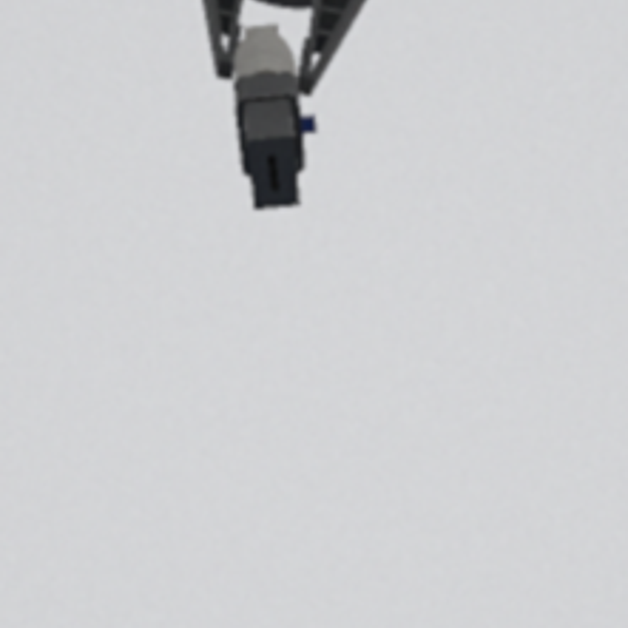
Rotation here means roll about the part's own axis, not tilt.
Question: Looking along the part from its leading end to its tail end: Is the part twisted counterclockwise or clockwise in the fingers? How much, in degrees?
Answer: 16° counterclockwise
